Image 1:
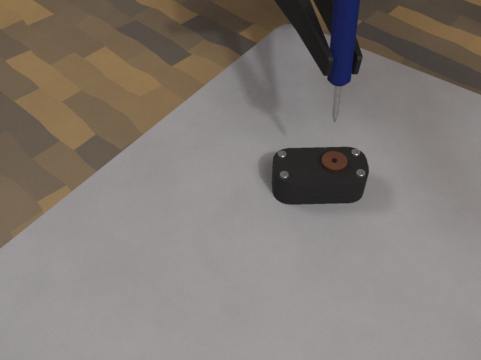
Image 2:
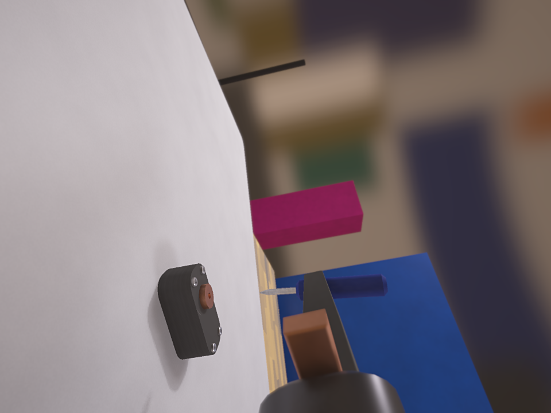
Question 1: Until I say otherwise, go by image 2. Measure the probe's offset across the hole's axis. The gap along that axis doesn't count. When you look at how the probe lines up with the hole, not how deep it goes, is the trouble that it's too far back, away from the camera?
Yes
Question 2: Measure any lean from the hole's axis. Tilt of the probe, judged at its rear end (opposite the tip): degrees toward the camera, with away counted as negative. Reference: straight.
9°
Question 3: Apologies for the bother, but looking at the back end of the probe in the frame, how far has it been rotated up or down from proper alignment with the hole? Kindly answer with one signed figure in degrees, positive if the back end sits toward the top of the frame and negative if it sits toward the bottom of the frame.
-5°
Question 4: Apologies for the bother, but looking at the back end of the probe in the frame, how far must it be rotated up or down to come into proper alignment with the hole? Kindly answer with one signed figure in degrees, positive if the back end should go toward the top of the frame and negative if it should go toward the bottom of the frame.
+5°
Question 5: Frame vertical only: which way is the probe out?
Toward the bottom
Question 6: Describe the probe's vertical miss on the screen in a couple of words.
Too far down
